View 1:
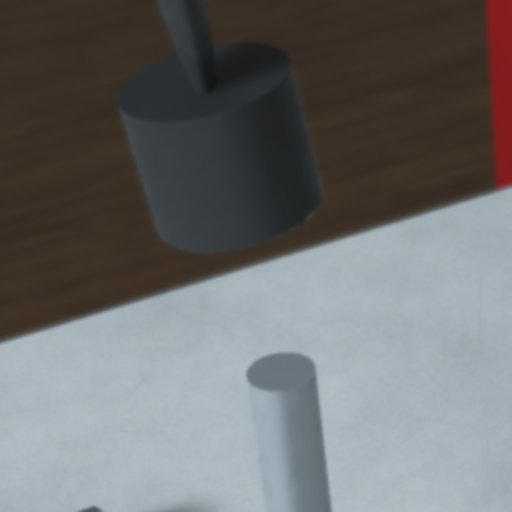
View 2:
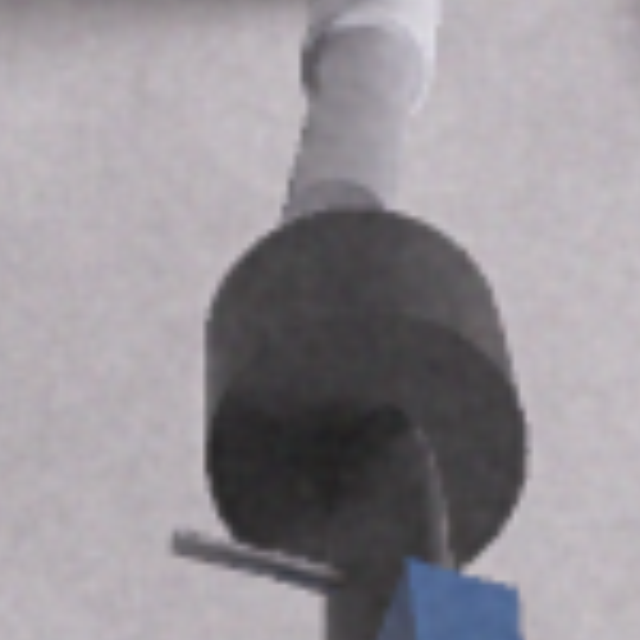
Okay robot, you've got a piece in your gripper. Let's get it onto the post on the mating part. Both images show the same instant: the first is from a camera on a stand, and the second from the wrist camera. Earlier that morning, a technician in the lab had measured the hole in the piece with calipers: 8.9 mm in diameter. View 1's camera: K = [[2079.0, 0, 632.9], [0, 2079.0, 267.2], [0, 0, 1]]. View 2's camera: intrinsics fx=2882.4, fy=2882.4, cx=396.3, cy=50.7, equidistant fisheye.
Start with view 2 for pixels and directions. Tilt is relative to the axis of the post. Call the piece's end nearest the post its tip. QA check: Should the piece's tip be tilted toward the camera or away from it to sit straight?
The tip should be tilted 4° away from the camera.
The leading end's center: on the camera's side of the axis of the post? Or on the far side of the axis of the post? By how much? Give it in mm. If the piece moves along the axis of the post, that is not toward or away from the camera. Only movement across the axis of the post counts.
0 mm
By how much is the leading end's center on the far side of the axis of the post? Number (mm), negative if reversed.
0
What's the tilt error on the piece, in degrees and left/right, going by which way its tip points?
7° left
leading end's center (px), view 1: x=240, y=210
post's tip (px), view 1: x=281, y=371
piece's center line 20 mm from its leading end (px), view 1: x=195, y=49
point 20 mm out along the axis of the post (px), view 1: x=262, y=226
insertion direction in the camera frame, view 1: [0.01, 0.85, 0.52]
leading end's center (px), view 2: x=353, y=343
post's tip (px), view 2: x=335, y=234
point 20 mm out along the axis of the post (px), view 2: x=318, y=327
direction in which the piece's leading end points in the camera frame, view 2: [-0.07, -0.32, 0.94]
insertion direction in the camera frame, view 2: [0.03, -0.24, 0.97]
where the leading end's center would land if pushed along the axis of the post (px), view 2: x=368, y=234
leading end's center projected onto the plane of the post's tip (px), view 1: x=263, y=378
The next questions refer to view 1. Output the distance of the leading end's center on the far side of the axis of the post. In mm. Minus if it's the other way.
-1
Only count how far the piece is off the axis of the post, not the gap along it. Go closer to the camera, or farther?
Farther.
